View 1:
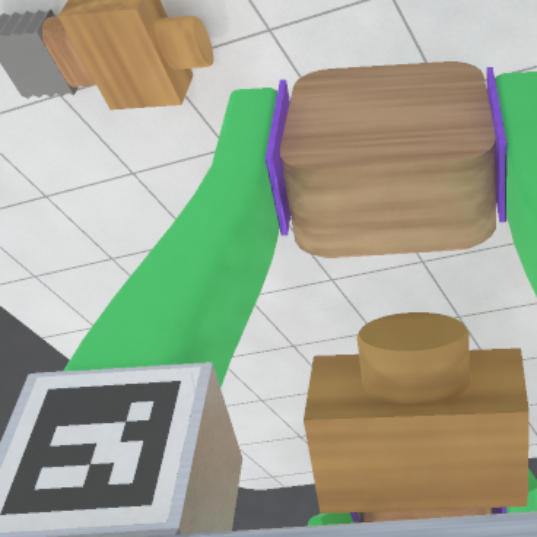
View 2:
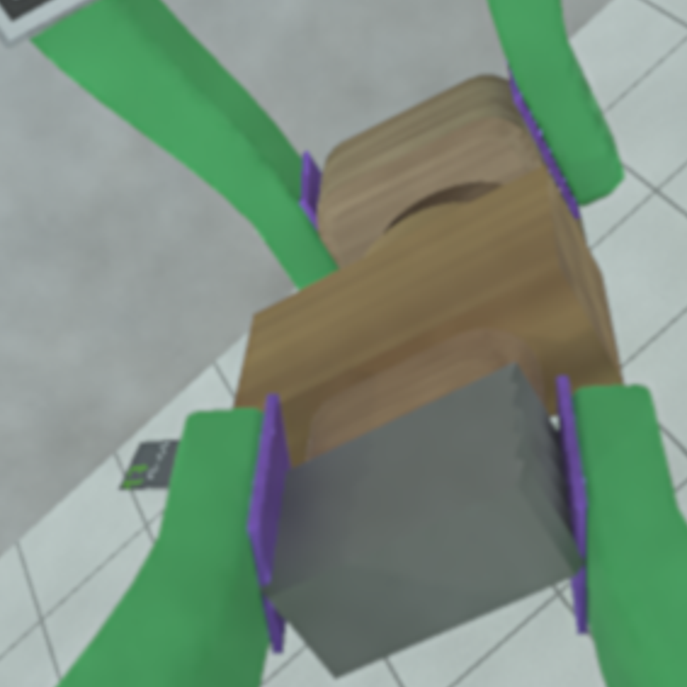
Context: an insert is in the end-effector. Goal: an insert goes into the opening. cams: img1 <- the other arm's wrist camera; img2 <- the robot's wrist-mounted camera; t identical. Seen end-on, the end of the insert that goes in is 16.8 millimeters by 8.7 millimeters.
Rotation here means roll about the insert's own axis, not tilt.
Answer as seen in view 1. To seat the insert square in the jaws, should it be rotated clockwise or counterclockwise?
Counterclockwise

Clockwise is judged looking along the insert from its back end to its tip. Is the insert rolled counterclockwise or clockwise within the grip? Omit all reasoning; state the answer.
Counterclockwise

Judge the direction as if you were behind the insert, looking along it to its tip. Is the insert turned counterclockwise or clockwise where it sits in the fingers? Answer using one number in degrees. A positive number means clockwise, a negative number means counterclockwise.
-25
